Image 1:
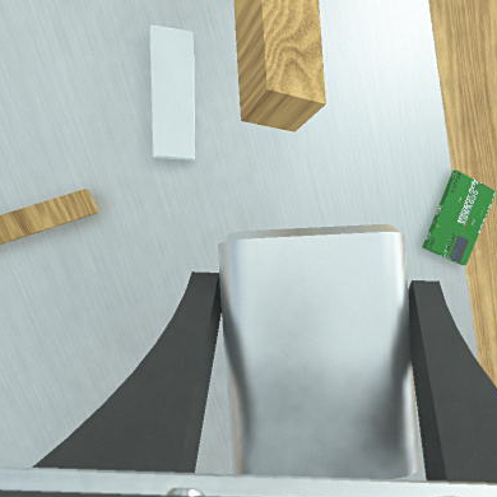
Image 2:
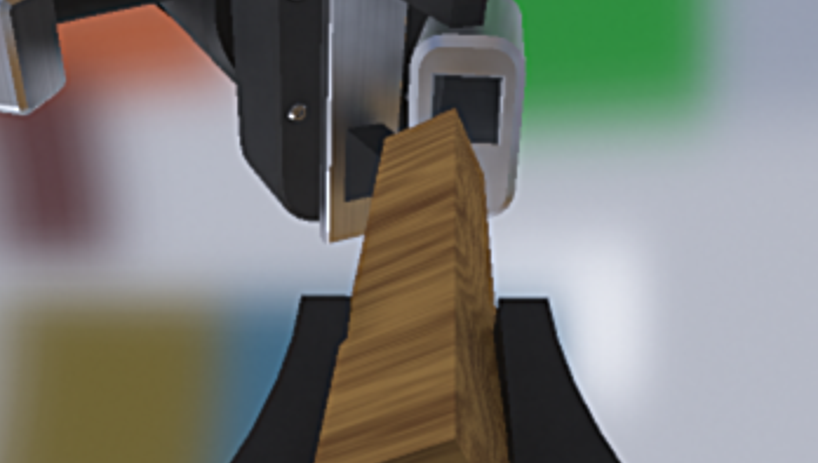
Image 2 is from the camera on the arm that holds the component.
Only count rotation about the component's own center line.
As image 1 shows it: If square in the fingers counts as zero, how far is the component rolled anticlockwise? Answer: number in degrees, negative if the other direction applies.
-26
